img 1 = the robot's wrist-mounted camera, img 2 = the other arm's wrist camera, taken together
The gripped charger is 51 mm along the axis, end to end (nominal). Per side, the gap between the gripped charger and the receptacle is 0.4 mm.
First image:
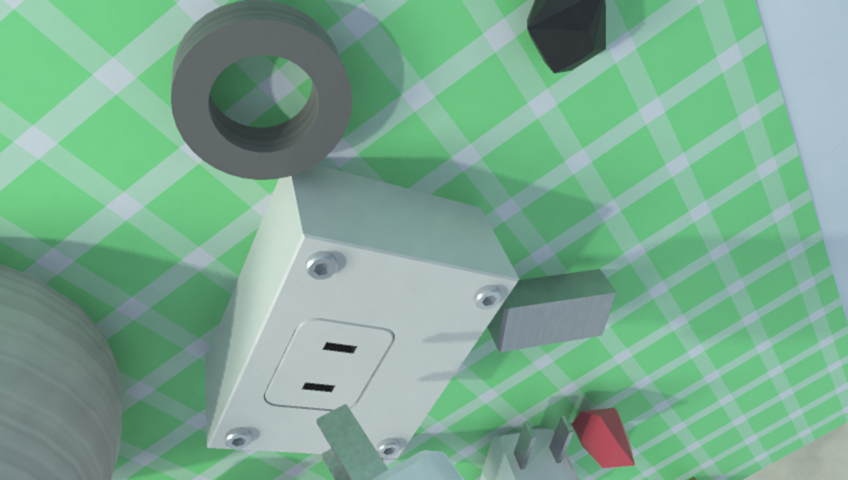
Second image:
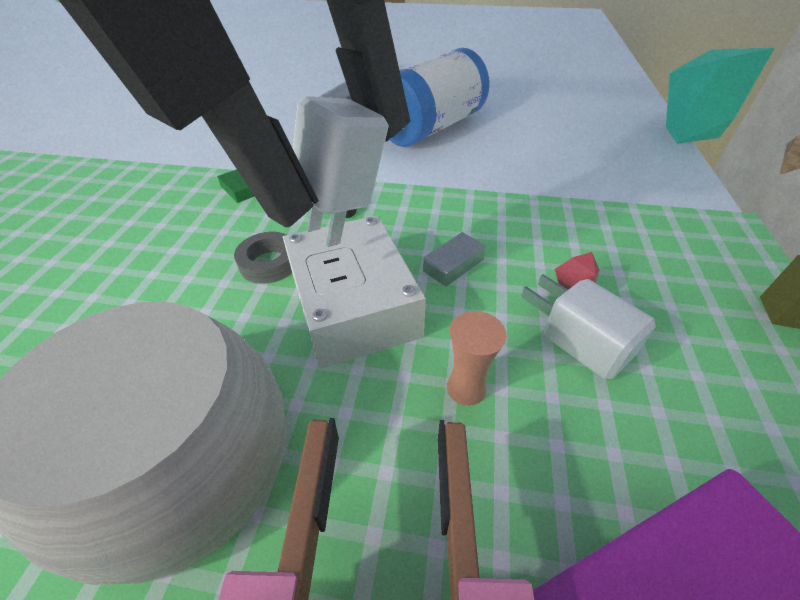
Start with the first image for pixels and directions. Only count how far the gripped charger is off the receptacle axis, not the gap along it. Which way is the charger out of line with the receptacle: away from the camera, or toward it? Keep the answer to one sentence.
It is out of line toward the camera.
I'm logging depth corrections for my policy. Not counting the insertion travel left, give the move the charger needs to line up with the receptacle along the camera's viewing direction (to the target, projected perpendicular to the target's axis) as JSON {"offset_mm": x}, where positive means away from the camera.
{"offset_mm": 2}
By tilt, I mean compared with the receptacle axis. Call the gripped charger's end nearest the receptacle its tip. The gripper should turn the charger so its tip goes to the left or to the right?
So the tip goes to the right.
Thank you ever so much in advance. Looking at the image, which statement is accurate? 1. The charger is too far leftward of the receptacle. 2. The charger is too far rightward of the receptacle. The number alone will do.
1
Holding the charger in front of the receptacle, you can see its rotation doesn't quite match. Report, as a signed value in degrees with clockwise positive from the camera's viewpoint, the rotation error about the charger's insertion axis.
-26.8 degrees
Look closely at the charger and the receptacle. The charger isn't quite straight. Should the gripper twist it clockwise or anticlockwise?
clockwise
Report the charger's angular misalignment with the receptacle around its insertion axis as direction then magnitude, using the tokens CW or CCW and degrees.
CCW 26.8
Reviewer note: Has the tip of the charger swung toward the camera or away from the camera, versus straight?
The tip has swung 4.8° toward the camera.
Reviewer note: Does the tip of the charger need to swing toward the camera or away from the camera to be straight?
The tip needs to swing 4.8° away from the camera.
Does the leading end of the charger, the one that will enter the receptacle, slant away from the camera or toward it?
toward
